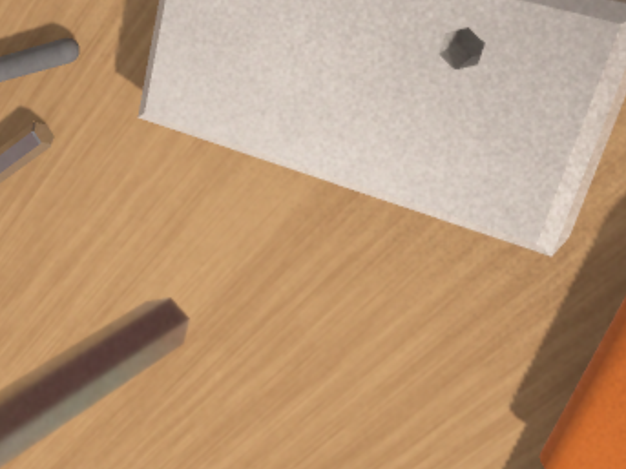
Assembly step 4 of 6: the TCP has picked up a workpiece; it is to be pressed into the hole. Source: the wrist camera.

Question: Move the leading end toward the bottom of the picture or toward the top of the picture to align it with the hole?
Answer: Up

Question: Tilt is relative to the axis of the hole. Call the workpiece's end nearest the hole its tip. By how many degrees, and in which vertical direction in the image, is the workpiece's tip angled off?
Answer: 5° down

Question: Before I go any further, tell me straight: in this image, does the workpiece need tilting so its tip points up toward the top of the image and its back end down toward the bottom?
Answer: Yes

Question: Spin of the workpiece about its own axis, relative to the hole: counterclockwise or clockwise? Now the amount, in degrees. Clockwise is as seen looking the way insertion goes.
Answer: Counterclockwise, 1 degree

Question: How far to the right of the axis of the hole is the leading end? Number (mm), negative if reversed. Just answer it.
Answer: 3.4
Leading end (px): (166, 321)
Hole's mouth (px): (461, 48)
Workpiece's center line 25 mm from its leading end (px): (21, 414)
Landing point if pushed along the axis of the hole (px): (482, 73)
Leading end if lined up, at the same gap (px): (138, 286)
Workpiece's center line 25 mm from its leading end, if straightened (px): (17, 437)
